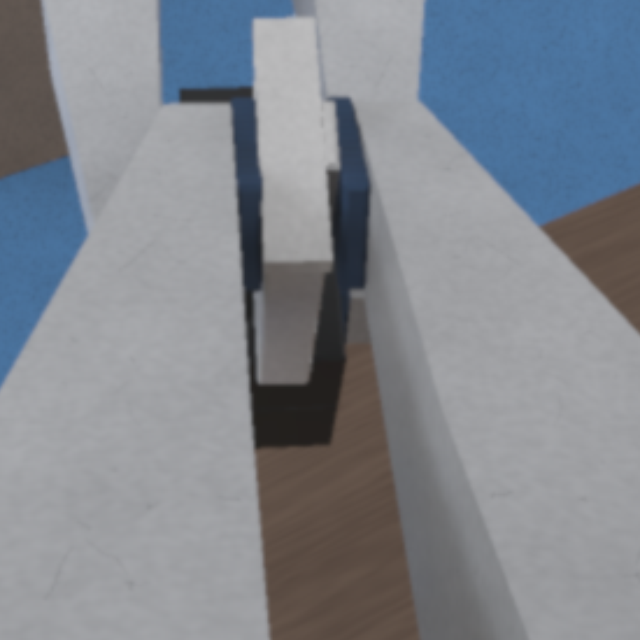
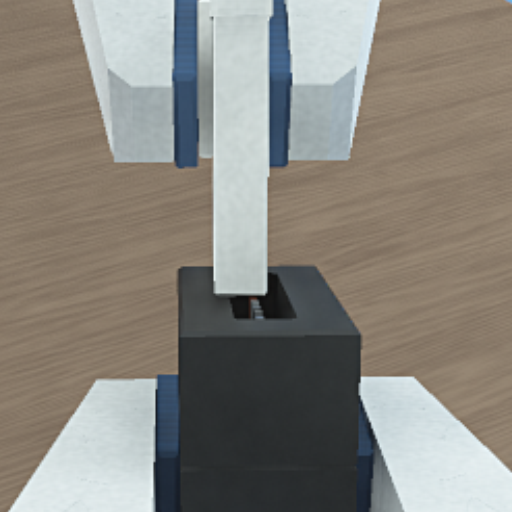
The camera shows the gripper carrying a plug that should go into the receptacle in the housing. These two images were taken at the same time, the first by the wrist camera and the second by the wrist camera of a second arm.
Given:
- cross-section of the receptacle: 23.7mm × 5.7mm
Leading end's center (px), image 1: (277, 279)
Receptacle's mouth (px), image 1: (257, 214)
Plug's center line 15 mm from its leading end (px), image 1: (284, 206)
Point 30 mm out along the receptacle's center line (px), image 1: (266, 39)
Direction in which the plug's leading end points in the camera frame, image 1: [0.00, 0.51, 0.86]
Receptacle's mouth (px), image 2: (257, 294)
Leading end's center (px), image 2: (237, 276)
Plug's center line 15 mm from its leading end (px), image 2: (237, 129)
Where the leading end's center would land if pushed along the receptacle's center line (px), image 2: (237, 279)
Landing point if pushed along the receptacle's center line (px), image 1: (277, 281)

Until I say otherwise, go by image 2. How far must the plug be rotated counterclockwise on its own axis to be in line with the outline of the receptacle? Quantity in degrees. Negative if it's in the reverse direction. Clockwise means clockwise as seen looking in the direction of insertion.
1

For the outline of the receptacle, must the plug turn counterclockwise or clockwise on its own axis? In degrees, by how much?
1 deg counterclockwise

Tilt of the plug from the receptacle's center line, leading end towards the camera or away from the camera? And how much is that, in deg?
1 deg towards

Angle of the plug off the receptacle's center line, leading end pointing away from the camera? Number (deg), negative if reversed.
-1

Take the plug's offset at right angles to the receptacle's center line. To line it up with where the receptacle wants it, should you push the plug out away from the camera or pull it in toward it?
Pull in

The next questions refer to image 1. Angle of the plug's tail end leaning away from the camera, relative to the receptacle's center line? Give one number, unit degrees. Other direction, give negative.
-1
